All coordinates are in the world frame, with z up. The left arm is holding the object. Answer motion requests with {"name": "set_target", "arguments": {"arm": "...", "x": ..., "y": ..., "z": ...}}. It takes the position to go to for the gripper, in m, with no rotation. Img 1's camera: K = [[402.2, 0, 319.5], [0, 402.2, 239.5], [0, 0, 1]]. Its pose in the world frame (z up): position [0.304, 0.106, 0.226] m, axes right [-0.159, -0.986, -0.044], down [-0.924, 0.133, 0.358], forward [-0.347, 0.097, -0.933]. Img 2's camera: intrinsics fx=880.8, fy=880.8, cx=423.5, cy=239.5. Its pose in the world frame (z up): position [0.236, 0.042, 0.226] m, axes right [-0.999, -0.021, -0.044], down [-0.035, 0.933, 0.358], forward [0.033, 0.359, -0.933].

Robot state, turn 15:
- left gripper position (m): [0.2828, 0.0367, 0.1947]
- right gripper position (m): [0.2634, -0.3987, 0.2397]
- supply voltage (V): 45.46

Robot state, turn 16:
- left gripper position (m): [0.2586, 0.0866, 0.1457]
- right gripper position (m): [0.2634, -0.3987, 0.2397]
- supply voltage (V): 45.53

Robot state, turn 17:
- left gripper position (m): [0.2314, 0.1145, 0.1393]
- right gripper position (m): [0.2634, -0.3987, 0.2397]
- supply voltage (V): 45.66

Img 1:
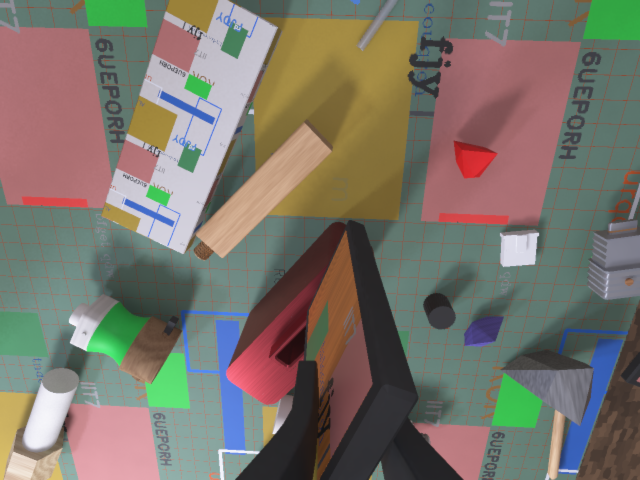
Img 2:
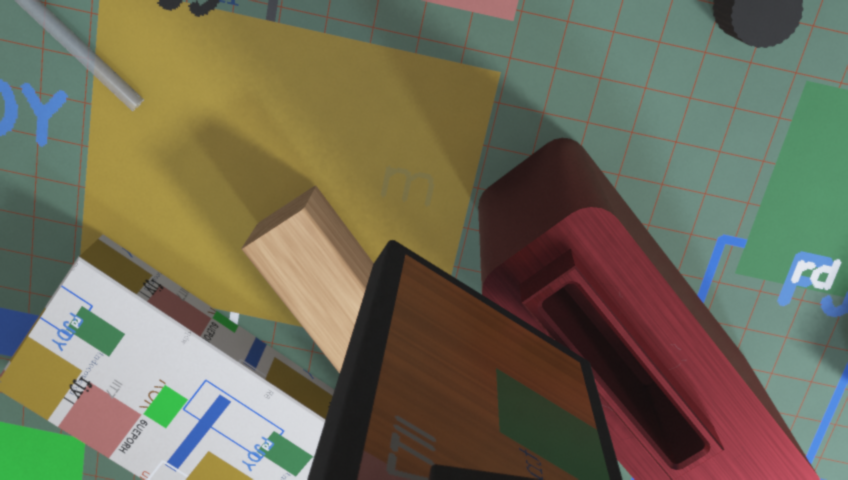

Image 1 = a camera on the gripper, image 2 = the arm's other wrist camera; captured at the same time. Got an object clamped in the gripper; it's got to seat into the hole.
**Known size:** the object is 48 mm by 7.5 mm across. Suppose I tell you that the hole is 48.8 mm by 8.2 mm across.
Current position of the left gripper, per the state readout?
[0.2314, 0.1145, 0.1393]
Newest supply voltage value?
45.66 V
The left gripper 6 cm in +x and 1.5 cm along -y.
{"name": "set_target", "arguments": {"arm": "left", "x": 0.2914, "y": 0.0995, "z": 0.1393}}
